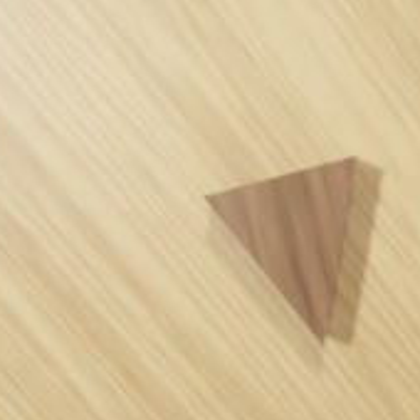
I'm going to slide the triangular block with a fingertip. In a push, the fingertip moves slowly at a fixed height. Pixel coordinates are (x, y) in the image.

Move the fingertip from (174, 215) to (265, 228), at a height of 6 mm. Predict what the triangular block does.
It slides, and turns clockwise by about 25° (seen from above).
